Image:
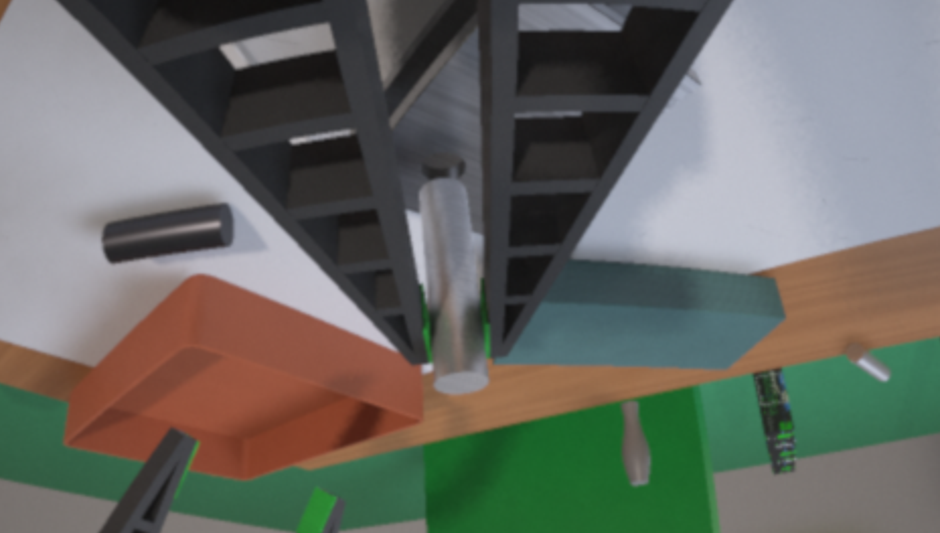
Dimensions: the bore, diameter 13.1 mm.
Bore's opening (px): [443, 167]
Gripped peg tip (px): [442, 193]
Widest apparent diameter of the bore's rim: 46 px
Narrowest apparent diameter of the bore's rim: 30 px
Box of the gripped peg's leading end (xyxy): [419, 178, 466, 208]
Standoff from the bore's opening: 11 mm
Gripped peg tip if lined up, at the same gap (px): [444, 195]
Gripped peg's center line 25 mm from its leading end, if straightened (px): [446, 267]
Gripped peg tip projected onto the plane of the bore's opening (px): [441, 166]

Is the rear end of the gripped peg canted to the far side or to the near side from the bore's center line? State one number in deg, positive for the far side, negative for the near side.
-1

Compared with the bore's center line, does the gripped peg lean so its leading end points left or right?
Left

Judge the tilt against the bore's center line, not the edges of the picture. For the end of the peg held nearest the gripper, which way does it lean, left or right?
right
